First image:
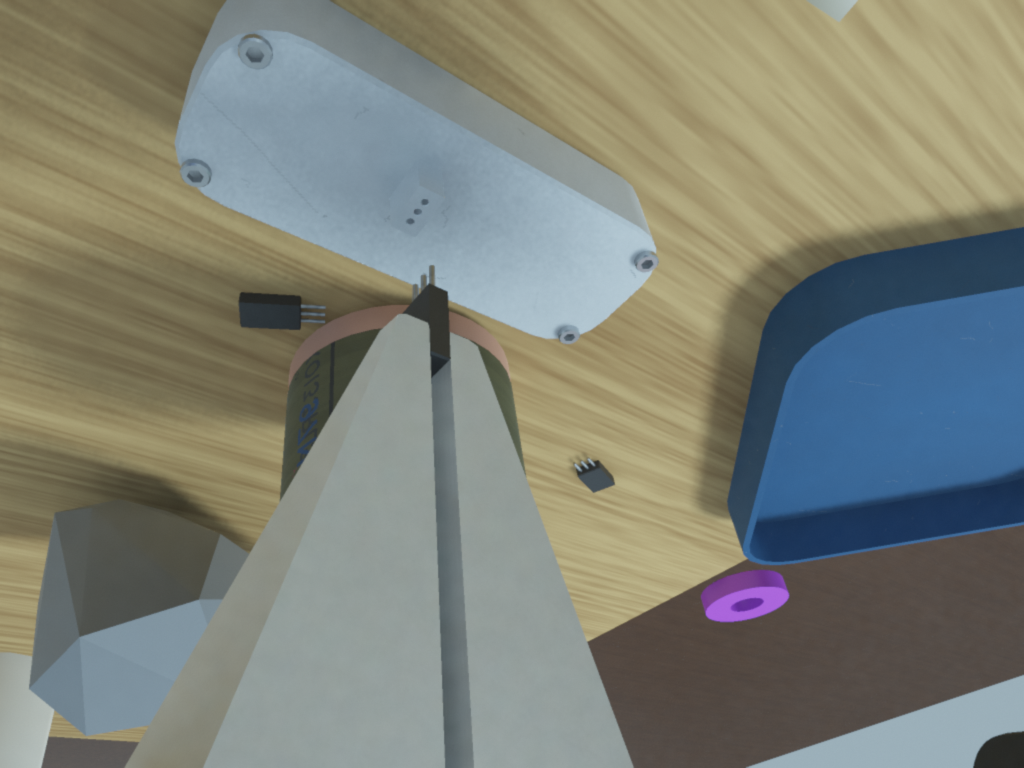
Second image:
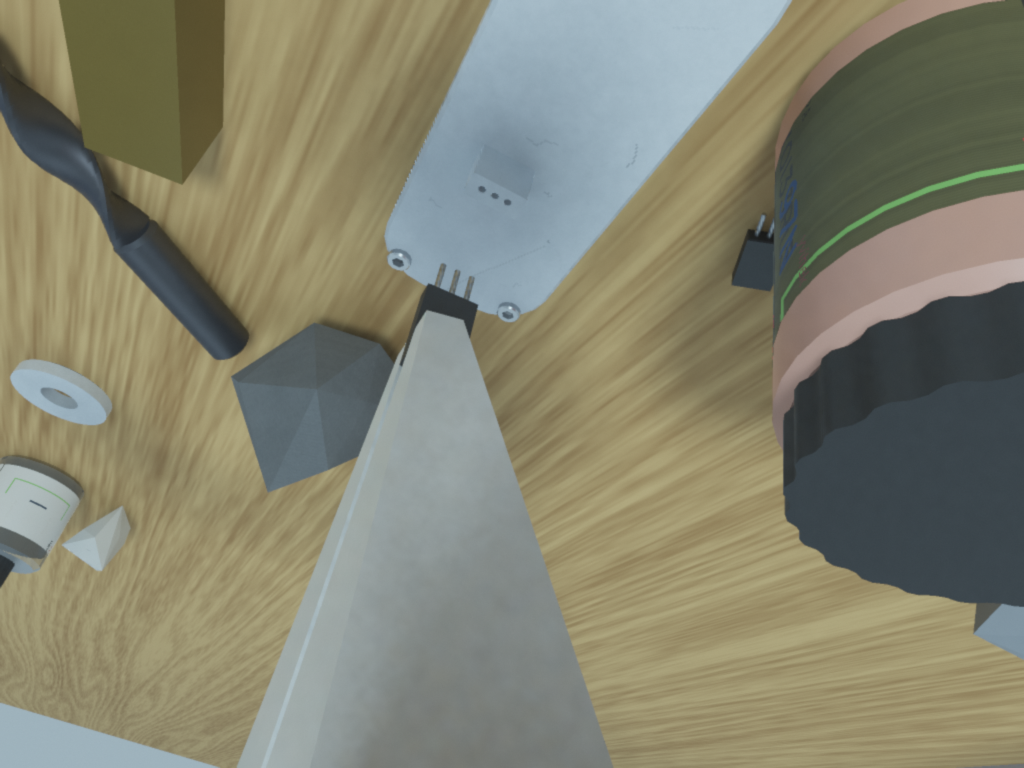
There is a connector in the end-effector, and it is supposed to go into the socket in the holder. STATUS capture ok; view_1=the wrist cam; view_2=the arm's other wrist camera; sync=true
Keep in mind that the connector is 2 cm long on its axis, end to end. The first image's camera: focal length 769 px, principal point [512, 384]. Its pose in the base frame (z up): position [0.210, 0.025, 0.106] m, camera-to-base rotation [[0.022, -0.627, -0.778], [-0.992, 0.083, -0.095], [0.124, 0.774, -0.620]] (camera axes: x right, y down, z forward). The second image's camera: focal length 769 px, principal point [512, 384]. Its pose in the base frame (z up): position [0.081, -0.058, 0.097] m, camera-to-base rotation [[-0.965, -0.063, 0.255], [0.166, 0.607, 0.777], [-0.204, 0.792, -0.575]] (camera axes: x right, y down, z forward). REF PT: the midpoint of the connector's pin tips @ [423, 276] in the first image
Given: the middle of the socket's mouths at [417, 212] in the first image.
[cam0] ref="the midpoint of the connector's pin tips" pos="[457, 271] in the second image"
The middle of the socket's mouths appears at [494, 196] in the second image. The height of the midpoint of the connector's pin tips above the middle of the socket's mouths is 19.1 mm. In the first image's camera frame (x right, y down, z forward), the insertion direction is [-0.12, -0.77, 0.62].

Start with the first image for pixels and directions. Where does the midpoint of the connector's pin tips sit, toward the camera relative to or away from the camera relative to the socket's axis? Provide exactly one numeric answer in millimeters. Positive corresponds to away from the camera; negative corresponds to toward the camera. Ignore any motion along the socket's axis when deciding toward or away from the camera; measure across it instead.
-1.9
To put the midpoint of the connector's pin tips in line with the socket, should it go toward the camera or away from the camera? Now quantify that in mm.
away, 1.9 mm
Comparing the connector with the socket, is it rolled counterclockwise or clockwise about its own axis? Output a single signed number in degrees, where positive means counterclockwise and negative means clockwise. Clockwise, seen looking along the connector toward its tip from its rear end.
0
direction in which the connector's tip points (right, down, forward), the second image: [0.17, -0.82, 0.55]
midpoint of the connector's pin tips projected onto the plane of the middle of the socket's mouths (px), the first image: [418, 203]
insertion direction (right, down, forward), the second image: [0.20, -0.79, 0.58]
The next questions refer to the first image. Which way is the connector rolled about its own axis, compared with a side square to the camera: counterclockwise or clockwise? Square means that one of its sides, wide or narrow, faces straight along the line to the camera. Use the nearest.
clockwise
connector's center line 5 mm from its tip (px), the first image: [423, 298]
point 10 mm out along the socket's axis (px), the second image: [482, 234]
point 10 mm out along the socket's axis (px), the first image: [420, 248]
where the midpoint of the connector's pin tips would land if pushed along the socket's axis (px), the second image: [484, 195]
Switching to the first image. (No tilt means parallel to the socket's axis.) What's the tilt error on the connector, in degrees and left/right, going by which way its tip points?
3° right
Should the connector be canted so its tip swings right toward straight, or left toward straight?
Left
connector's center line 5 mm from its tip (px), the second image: [451, 294]
